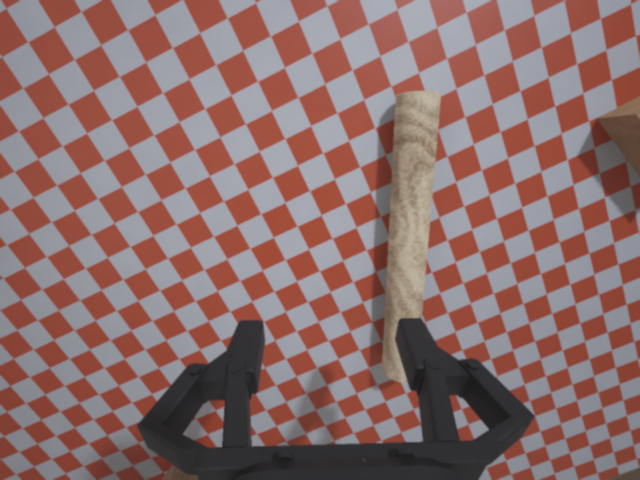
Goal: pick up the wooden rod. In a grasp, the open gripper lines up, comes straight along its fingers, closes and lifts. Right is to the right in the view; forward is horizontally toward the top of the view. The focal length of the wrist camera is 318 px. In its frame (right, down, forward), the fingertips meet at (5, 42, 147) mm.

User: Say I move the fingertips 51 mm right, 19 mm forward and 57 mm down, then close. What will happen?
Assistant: It's held firmly, and lifts cleanly.
